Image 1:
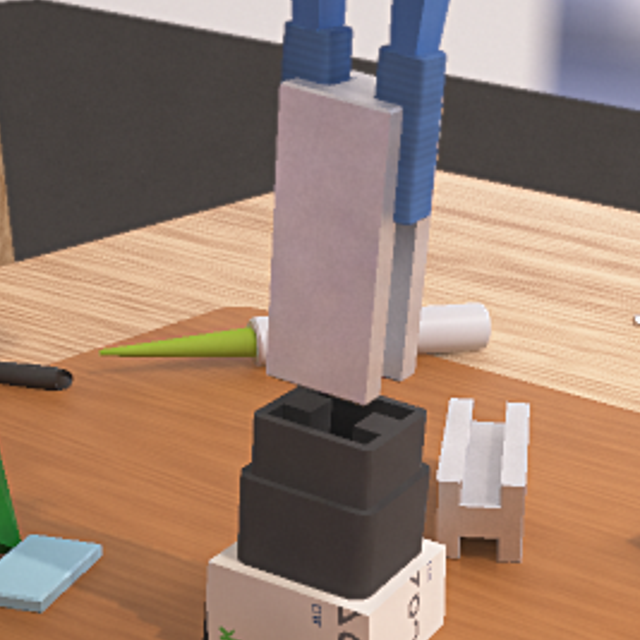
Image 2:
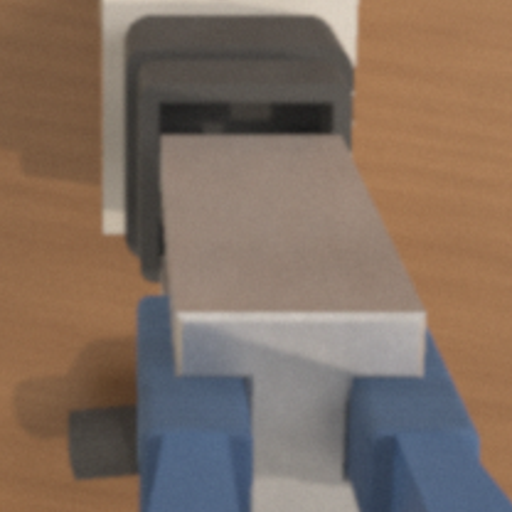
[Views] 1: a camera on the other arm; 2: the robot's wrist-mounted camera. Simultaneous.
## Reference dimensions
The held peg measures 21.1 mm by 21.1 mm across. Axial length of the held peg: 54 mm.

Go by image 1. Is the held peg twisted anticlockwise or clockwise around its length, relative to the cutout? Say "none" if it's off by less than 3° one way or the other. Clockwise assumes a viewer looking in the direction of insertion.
none

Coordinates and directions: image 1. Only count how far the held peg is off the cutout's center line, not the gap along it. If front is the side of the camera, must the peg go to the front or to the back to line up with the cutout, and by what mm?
To the back, 1.3 mm.

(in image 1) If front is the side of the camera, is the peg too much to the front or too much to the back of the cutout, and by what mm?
Too much to the front, 1.3 mm.

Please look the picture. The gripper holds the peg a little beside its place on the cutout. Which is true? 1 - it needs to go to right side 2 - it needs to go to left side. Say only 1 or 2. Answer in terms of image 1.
1

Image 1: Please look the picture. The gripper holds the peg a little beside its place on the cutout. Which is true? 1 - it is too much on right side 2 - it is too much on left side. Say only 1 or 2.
2

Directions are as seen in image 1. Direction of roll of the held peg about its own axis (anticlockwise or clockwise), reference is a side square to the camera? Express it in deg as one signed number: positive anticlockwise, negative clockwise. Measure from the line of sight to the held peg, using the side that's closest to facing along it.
-27

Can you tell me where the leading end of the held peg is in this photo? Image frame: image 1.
(341, 375)

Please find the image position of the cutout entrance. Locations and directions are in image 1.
(342, 412)

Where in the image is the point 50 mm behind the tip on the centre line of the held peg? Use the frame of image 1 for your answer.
(362, 113)

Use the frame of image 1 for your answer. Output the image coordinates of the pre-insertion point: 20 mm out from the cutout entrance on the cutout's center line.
(350, 316)

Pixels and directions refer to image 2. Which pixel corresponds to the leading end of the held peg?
(249, 218)

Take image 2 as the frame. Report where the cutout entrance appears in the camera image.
(244, 185)

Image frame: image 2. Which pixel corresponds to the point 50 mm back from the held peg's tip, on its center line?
(292, 406)

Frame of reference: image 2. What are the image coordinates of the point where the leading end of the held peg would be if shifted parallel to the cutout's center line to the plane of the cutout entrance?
(244, 197)

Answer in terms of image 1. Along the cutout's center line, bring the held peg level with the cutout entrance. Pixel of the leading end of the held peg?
(338, 414)
